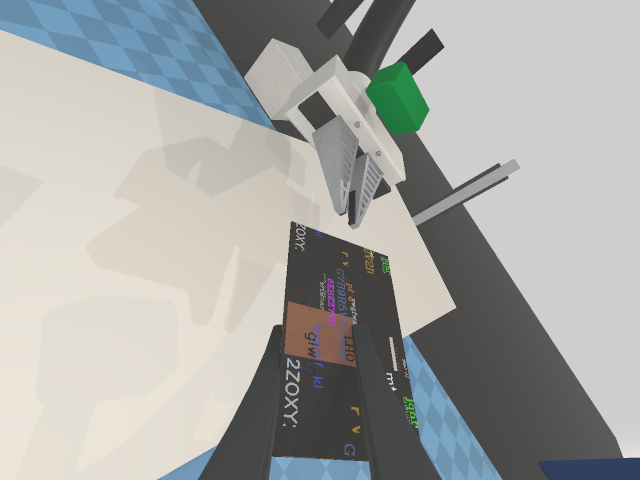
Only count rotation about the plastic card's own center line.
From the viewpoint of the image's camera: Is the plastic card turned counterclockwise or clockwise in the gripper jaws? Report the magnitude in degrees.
clockwise, 29.0 deg

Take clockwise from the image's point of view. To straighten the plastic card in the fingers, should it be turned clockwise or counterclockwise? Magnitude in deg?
counterclockwise, 29.0 deg

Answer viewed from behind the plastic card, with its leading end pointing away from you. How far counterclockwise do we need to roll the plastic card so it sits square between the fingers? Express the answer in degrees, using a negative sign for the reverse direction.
29.0

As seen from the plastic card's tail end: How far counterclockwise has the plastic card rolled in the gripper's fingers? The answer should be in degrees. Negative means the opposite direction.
-29.0
